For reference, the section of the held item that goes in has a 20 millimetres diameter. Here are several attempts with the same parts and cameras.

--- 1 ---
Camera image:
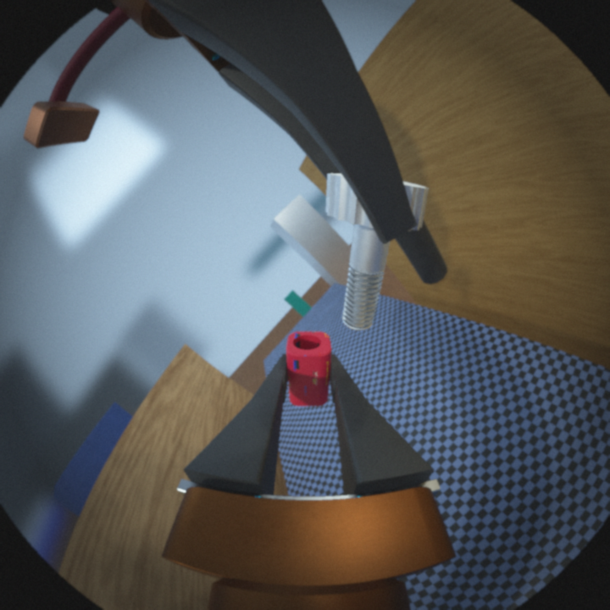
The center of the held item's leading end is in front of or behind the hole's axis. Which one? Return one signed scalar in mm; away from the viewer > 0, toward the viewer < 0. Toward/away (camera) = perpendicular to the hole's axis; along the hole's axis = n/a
-9.1
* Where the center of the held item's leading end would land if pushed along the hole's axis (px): [354, 351]
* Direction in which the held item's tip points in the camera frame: [-0.02, 0.81, 0.58]

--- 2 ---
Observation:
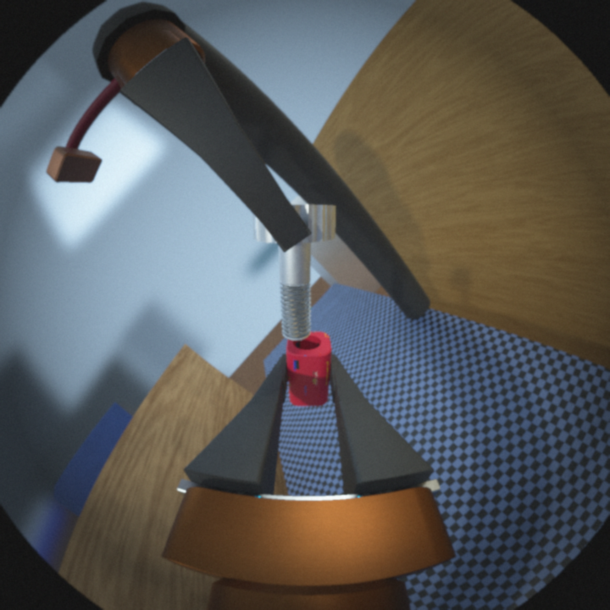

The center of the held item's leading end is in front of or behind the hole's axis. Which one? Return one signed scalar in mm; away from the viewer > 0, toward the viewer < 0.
-0.6
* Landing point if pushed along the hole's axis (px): [296, 342]
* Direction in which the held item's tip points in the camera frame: [0.00, 0.91, 0.41]

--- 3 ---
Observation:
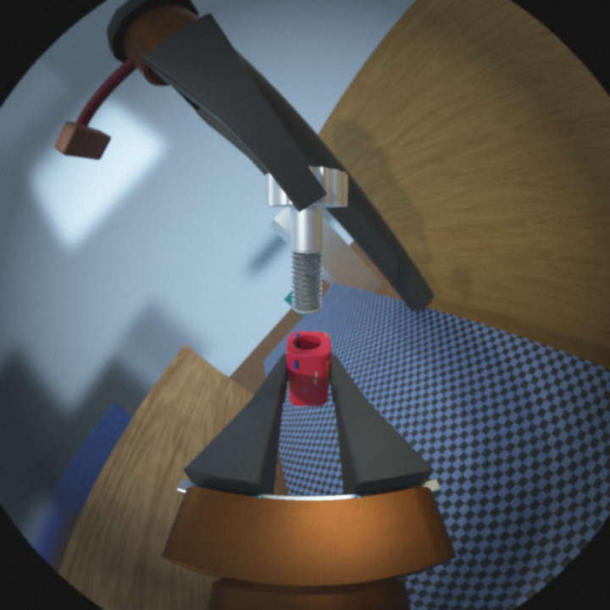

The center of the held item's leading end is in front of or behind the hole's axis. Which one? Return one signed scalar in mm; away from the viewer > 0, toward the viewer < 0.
0.0
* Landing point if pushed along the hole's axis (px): [307, 342]
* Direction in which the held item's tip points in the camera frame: [0.00, 0.92, 0.39]

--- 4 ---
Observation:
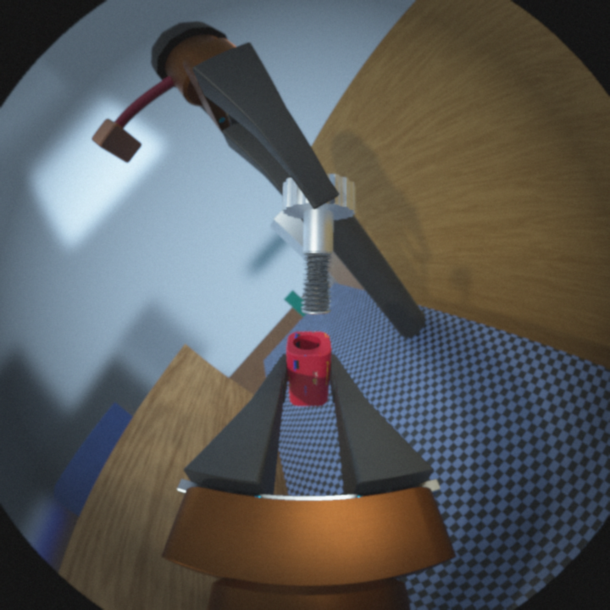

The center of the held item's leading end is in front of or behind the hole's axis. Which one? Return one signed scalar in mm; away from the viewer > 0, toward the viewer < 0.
-0.8
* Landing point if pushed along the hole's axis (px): [315, 342]
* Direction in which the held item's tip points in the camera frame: [-0.02, 0.99, 0.16]
